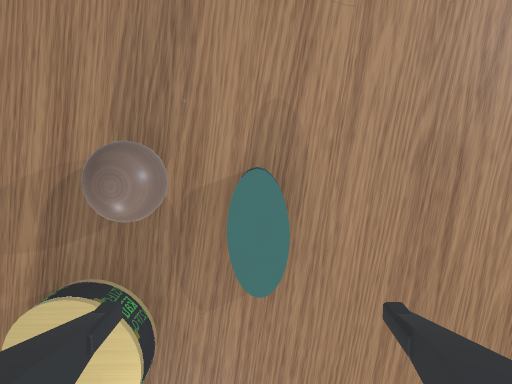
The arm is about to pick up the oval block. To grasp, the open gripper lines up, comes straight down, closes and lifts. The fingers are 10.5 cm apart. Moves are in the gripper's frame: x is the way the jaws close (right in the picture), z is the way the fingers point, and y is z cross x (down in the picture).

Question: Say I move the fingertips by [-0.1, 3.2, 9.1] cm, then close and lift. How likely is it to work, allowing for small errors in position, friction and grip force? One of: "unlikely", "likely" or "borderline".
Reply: unlikely

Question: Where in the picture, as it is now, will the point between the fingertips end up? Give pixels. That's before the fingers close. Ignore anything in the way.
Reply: [255, 296]

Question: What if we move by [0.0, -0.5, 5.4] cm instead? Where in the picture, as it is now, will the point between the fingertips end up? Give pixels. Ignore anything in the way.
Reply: [254, 258]

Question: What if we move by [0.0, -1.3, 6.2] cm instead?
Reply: [254, 239]

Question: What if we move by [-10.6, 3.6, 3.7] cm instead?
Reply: [50, 345]

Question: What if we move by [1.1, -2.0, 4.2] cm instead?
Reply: [274, 236]
